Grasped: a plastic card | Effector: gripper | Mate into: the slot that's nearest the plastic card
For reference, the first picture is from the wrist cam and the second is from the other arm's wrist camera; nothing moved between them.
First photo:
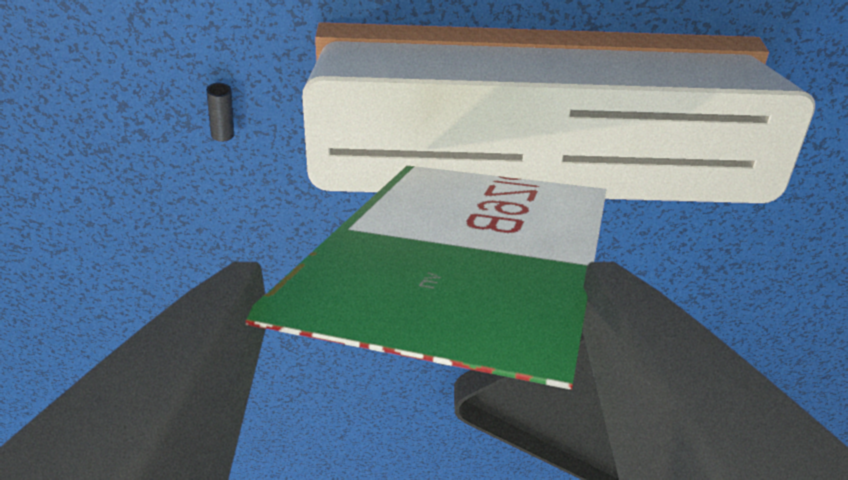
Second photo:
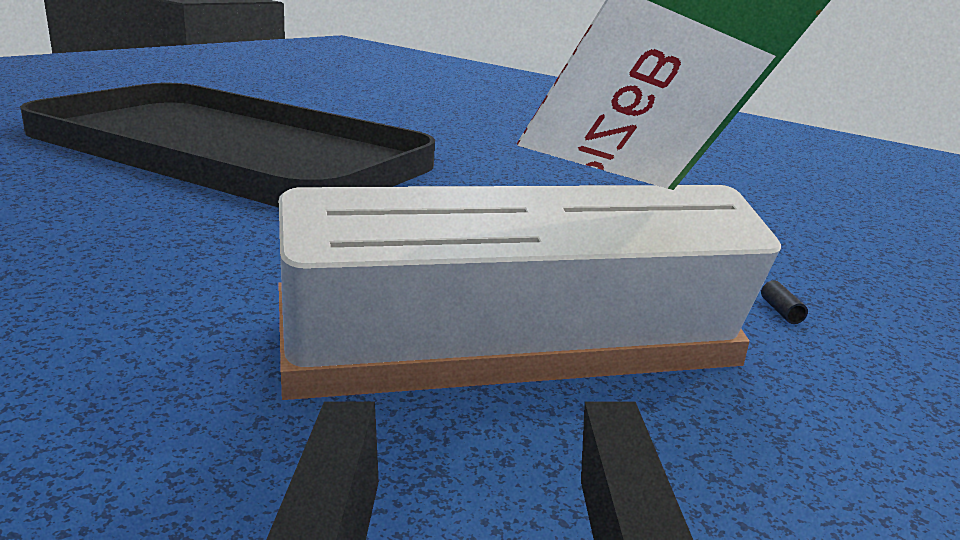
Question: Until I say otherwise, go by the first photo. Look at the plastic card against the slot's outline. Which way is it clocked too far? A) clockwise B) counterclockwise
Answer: B
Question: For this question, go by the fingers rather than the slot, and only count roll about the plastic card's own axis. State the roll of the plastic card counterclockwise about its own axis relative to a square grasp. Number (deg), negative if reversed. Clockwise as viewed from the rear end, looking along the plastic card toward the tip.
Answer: -1
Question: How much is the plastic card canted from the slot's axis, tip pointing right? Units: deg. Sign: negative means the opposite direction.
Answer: 16
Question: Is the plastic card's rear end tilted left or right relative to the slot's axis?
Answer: left
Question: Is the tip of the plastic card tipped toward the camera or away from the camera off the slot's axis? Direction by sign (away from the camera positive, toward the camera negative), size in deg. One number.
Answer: 10
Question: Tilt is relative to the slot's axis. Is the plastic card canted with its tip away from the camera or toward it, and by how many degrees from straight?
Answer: Tip away from the camera, 10°
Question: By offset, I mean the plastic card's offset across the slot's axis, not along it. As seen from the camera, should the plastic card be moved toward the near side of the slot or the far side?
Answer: near
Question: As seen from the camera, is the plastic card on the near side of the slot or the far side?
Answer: far
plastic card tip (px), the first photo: (502, 177)
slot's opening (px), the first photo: (426, 154)
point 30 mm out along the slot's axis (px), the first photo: (426, 205)
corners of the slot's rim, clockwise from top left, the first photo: (329, 148), (522, 154), (521, 161), (330, 155)
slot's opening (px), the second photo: (651, 207)
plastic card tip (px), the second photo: (599, 168)
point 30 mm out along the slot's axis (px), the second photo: (683, 116)
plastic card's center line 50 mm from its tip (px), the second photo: (714, 11)
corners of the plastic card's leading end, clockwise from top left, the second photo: (520, 145), (668, 187), (669, 189), (521, 147)
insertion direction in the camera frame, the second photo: [-0.14, 0.76, 0.63]
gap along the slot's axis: 14 mm
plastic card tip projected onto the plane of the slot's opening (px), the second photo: (588, 209)
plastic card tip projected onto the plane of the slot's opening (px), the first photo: (497, 156)
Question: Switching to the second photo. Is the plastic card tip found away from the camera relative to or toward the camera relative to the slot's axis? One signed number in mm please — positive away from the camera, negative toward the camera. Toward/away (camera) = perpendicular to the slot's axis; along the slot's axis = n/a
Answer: -10
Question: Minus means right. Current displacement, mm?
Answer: 17 mm
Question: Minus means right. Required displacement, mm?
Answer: -17 mm
